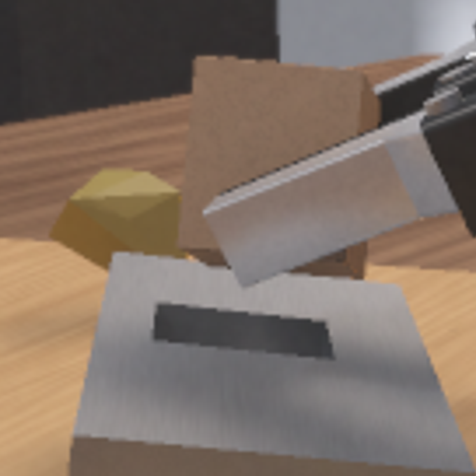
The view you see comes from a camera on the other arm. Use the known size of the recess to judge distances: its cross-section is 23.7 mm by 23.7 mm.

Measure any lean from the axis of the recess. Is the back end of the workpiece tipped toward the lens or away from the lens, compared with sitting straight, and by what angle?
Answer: Away from the lens, 16.7°

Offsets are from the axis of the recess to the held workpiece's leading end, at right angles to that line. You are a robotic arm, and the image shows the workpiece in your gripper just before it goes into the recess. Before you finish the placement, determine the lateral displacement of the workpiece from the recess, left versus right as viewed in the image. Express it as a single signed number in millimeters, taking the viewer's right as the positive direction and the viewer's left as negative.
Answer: +3.0 mm

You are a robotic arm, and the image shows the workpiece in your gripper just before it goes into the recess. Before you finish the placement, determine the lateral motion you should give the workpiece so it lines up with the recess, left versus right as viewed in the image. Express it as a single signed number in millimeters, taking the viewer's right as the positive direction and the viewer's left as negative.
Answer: -3.0 mm

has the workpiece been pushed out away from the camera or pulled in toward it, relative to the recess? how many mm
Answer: pulled in toward the camera, 3.7 mm

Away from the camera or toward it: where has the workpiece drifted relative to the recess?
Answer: Toward it

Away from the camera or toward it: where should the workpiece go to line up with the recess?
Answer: Away from it
